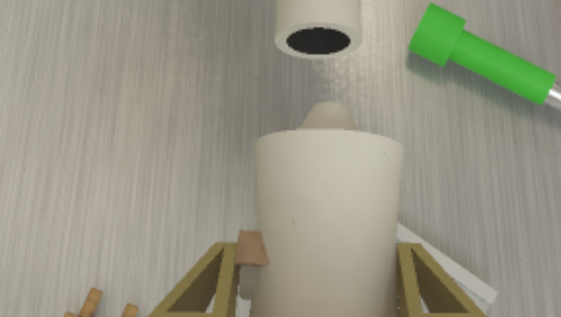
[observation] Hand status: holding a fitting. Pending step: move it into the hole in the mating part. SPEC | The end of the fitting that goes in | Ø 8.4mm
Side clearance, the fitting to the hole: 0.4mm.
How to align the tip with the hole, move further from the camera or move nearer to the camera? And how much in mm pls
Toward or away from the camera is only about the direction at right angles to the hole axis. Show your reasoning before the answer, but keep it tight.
Tip at (329, 106), hole at (318, 41)
Gap along the axis ≈ 9.7 mm
Pushed straight in, it lands at (329, 42)
Its miss has a component of 1.3 px further from the camera
Scale that way ≈ 2.93 px/mm
Offset = 1.3 / 2.93 = 0.4 mm
=> 0.4 mm nearer
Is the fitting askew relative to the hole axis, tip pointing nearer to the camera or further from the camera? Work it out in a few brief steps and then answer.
Tip at (329, 106)
20 mm back along its center line: (325, 259)
If it were straight, that would be at (331, 257)
The difference has a component of 2.4 px further from the camera
At about 1.56 px/mm, that's 2.4 / 1.56 = 1.5 mm
Its tail end leans asin(1.5 / 20) = 4° that way, so its tip points nearer to the camera
=> nearer
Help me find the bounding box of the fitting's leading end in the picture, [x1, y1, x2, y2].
[313, 102, 345, 111]
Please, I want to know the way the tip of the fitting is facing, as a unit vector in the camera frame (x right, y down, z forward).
[0.04, -0.89, 0.45]
